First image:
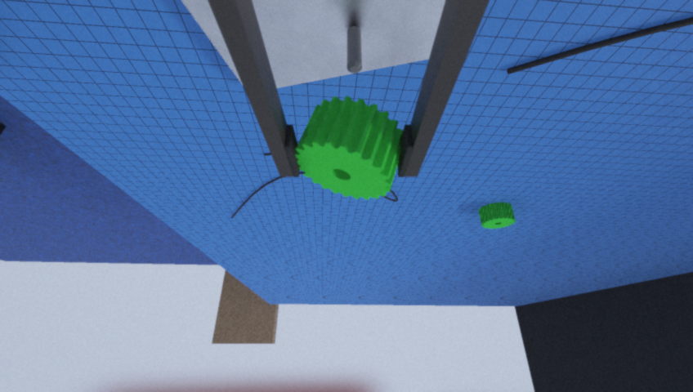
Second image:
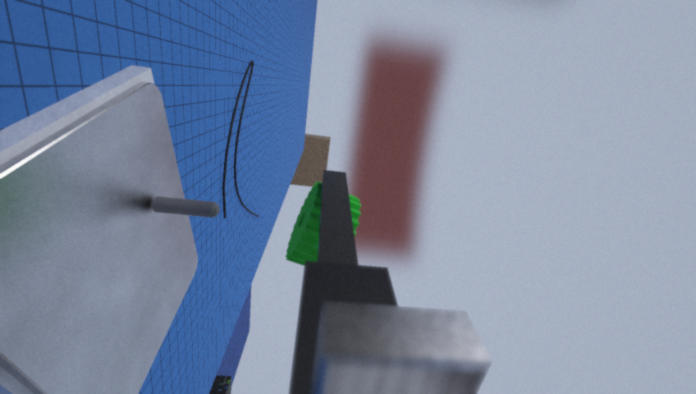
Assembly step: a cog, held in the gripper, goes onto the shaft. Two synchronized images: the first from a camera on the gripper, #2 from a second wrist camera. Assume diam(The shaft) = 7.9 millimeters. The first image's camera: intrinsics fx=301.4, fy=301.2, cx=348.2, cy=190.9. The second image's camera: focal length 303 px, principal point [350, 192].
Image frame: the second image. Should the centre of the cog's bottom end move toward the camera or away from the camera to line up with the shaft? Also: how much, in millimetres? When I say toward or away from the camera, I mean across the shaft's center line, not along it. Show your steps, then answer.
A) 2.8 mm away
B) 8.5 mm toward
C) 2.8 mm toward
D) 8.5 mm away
The second image: leading end at [301, 219], shaft at [218, 210]
The first image: leading end at [357, 131], shaft at [354, 69]
Let g be the gap along the axis, d the offset away from the second image's camera, and s the offset downward in the second image
s ≈ 0.5 mm
In the second image it looks 38.4 mm out along the axis: 0.96 g + 0.29 d = 38.4
In the first image it looks 1.0 mm across the axis (right is positive): -0.52 d - 0.86 s = 1.0
Solving: g = 40.8 mm, d = -2.8 mm
Final answer: A
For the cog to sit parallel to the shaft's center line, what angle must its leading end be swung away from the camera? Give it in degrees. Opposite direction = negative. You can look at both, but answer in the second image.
11
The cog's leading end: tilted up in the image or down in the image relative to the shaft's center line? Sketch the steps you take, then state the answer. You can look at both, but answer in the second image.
Leading end at [301, 219]
10 mm back along its center line: [320, 226]
If it were straight, that would be at [322, 221]
The difference has a component of 5.2 px down in the image
At about 2.01 px/mm, that's 5.2 / 2.01 = 2.6 mm
Its back end leans asin(2.6 / 10) = 15° that way, so its leading end points up in the image
Final answer: Up
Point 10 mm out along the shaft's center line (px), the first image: [354, 84]
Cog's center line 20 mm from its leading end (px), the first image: [342, 170]
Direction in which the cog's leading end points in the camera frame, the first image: [0.31, -0.86, 0.41]
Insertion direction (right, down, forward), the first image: [0.00, -0.89, 0.45]
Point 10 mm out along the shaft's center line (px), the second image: [239, 212]
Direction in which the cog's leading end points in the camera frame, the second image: [-0.89, -0.37, -0.25]
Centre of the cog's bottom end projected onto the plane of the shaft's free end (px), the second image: [216, 211]
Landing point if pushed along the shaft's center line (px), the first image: [356, 65]
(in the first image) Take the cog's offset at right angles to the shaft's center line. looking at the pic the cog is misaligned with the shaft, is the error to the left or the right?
to the right
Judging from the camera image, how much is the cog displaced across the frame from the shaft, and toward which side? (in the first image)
1.0 mm toward the right
